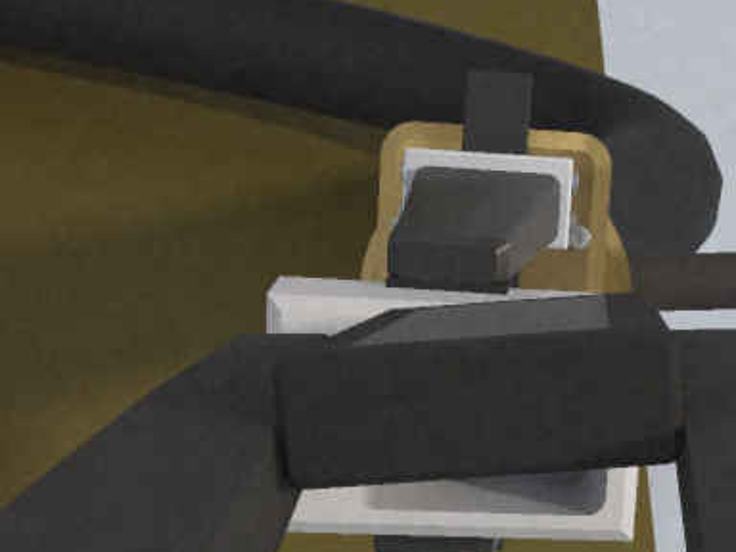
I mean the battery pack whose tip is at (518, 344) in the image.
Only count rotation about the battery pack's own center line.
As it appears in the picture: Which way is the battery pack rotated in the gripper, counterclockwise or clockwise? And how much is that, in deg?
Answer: 3° counterclockwise
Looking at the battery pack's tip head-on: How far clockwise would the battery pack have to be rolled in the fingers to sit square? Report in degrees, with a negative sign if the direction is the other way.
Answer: -3
